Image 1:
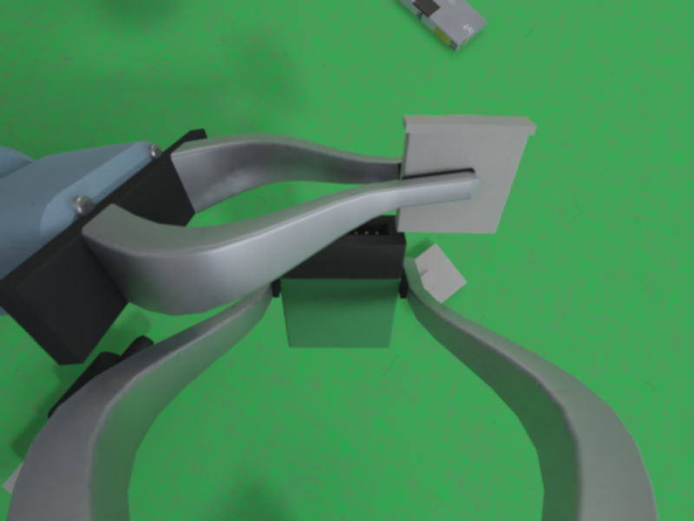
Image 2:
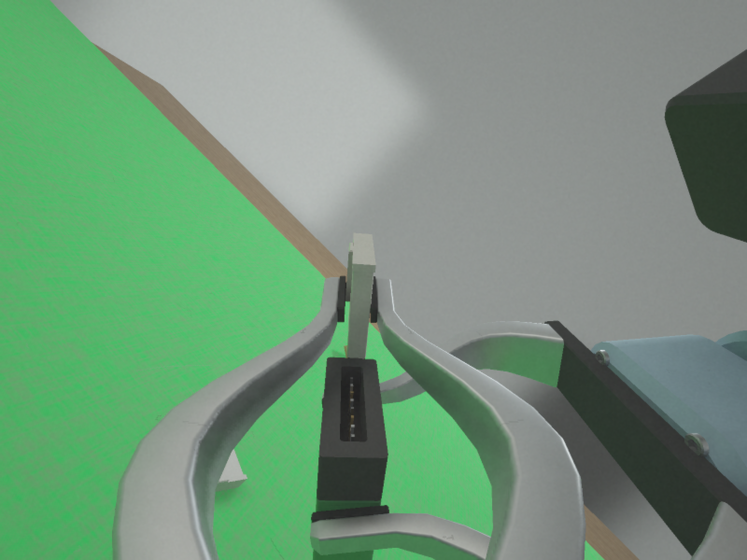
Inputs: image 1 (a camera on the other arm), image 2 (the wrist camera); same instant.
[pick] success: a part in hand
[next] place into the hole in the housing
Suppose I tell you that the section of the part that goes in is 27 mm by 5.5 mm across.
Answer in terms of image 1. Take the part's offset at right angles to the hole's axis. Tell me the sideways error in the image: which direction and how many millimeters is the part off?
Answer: Right, 28.7 mm
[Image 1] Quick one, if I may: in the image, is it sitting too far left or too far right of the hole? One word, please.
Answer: right
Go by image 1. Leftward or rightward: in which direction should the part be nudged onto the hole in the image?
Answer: Leftward
